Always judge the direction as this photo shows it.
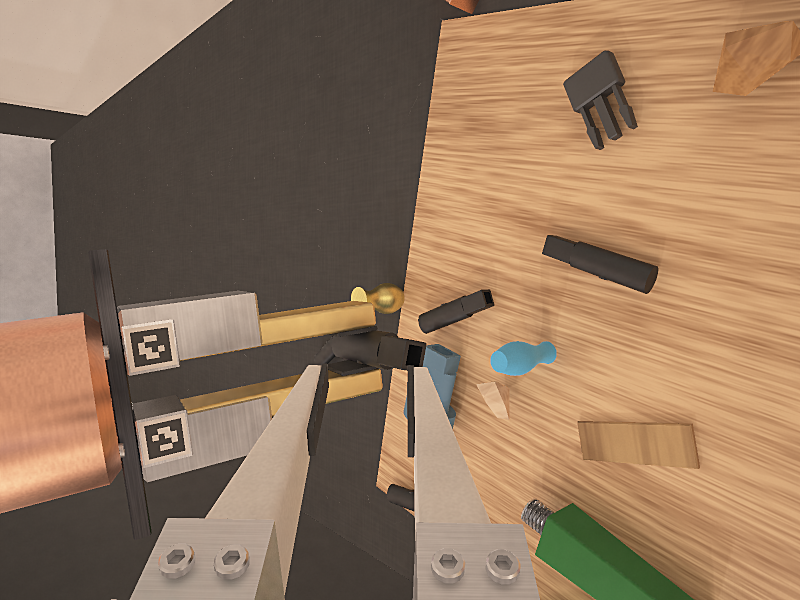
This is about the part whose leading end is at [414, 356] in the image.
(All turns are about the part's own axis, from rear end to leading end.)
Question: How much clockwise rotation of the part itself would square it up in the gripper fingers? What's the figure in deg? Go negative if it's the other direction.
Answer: -20
